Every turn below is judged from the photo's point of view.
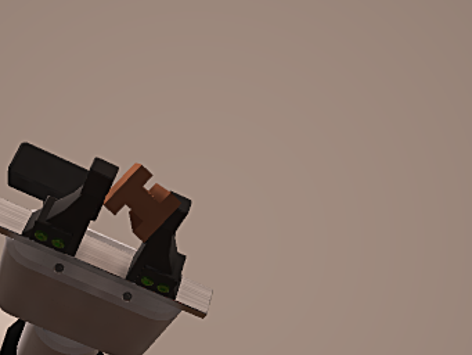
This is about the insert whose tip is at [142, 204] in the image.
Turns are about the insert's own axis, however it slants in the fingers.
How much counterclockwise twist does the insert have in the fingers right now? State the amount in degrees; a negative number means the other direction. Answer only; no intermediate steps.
-19.4
